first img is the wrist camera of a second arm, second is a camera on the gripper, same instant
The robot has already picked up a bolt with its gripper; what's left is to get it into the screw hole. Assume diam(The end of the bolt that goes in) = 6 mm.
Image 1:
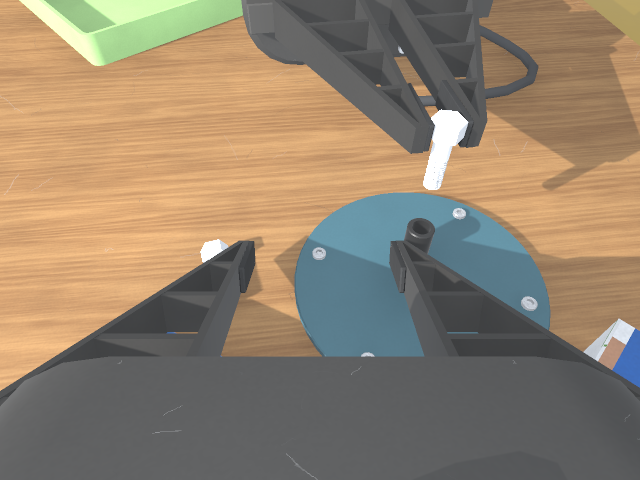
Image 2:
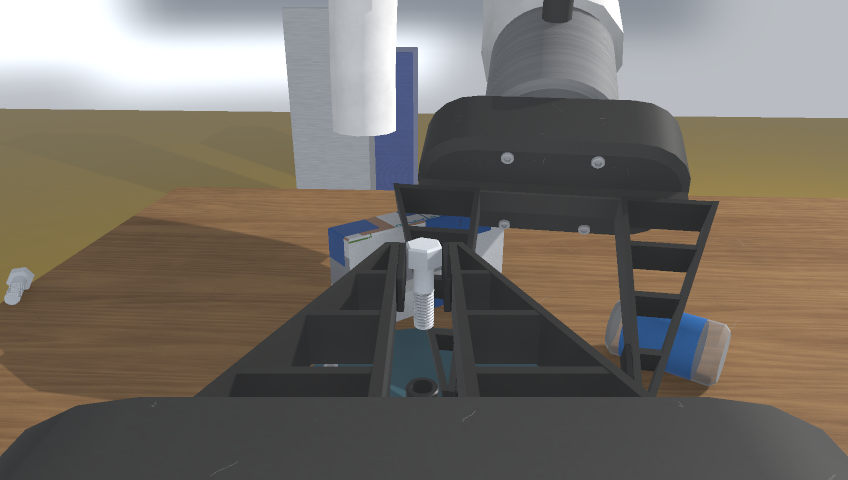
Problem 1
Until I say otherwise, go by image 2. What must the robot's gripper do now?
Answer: It's lined up and straight, so slide it straight in.
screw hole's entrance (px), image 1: [421, 227]
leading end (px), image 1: [431, 184]
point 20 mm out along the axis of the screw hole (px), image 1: [432, 187]
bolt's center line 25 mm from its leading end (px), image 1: [449, 120]
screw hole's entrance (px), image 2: [422, 386]
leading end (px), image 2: [423, 324]
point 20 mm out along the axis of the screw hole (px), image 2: [422, 329]
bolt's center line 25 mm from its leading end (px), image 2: [423, 245]
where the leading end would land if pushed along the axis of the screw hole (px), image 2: [423, 386]
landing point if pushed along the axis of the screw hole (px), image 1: [420, 227]

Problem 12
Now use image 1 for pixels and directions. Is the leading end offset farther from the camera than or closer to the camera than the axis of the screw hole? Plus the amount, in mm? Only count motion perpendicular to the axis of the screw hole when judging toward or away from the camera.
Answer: closer, 0.2 mm

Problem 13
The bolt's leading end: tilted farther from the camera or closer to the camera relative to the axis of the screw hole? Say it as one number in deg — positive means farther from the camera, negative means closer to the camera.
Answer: 0
